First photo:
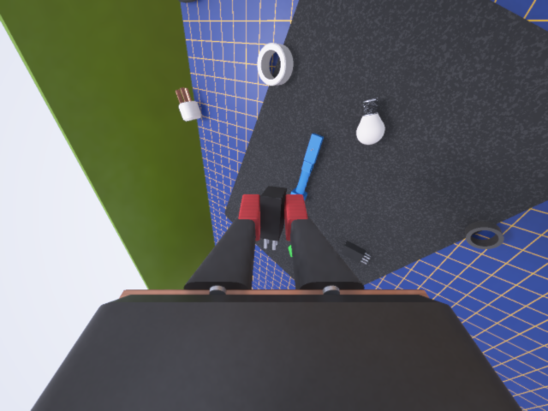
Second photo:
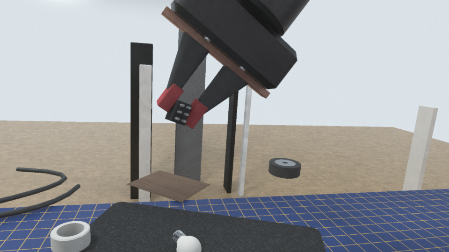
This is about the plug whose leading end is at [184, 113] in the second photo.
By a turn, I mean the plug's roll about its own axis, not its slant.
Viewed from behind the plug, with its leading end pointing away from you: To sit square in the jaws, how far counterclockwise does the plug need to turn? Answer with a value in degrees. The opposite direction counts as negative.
13.8

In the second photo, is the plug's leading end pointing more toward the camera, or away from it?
Toward
